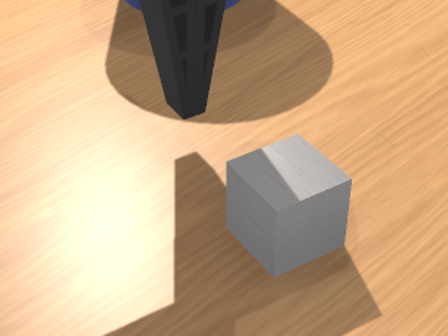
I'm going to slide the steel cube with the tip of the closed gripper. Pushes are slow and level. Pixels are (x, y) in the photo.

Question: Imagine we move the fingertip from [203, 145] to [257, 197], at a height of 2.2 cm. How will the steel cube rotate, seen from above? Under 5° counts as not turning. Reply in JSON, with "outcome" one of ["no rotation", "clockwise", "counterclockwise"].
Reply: {"outcome": "counterclockwise"}
